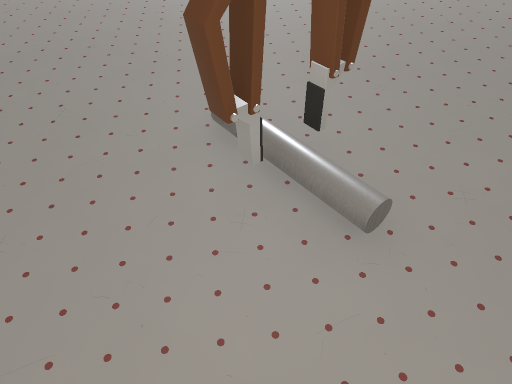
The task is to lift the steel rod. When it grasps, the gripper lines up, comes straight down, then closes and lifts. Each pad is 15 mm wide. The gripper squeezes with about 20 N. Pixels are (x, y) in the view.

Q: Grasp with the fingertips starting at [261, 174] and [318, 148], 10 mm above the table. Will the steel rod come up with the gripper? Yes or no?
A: Yes
